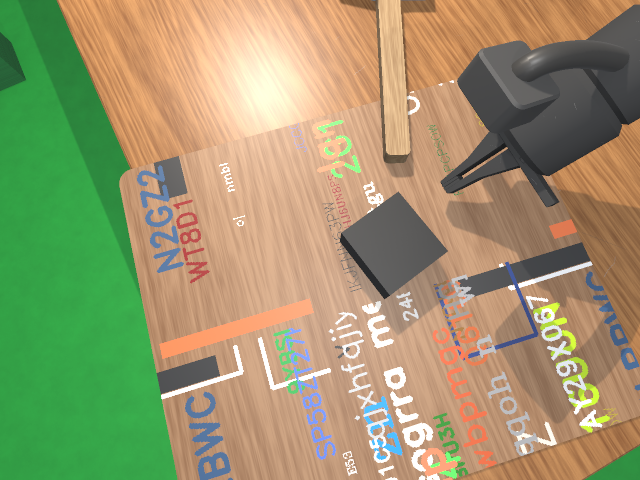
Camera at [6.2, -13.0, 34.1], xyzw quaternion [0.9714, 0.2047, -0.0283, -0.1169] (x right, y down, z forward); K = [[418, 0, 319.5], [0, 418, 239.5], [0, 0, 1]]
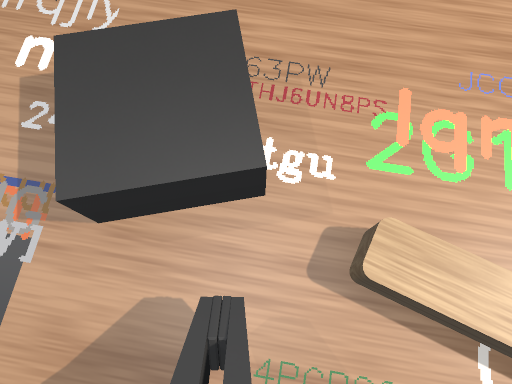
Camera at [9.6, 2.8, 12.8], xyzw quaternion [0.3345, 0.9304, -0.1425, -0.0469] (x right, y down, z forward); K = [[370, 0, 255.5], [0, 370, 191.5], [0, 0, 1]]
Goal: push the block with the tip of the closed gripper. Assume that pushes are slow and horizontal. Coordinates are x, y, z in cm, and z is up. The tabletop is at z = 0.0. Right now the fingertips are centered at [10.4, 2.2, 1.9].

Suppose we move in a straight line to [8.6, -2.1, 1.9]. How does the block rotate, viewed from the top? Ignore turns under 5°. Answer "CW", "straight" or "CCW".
straight

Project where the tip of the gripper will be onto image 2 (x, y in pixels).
[182, 163]
